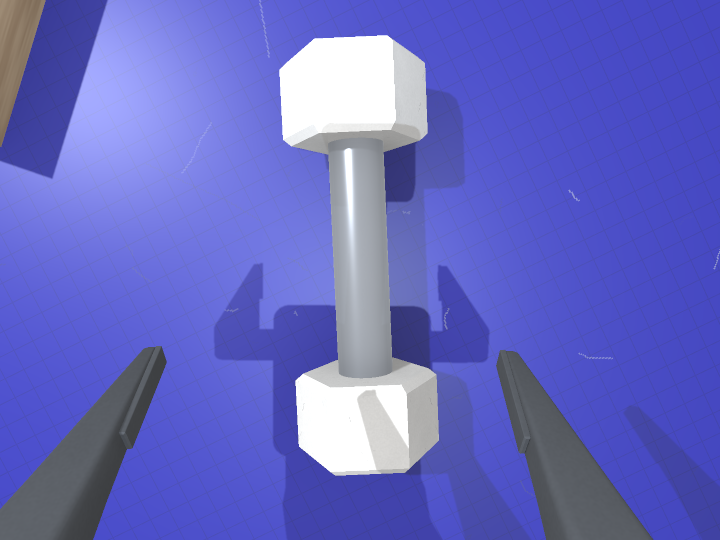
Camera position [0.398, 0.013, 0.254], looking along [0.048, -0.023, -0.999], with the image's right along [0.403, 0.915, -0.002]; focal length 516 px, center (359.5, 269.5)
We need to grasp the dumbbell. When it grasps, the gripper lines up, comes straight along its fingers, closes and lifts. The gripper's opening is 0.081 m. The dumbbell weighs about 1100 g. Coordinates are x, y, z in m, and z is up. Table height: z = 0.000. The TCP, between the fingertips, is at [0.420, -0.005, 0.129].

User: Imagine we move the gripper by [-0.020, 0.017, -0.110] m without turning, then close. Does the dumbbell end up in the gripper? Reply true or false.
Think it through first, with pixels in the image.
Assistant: Open fingertips: [272, 247] and [451, 249]
Their height above the table: 0.020 m
Way in: clear.
The fingers overlap it by 0.025 m from their tips.
Width at the pads: 0.023 m
Once gripped, the pads press on it head-on.
Weight: about 1100 g
Center of mass: [360, 258]
The pads can hold that.
Answer: true

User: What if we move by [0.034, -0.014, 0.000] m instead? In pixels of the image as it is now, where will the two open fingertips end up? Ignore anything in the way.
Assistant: [170, 502] and [498, 506]

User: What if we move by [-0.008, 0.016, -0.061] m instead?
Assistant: [259, 279] and [484, 282]

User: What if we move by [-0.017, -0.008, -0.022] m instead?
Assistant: [144, 293] and [428, 296]

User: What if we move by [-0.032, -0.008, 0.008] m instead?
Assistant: [58, 244] and [418, 248]

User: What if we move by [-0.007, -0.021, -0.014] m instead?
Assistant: [101, 351] and [401, 354]

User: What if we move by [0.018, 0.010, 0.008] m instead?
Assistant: [224, 417] and [579, 421]

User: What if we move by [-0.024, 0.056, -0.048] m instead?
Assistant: [343, 189] and [588, 192]

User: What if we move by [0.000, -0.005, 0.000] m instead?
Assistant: [147, 361] and [479, 365]
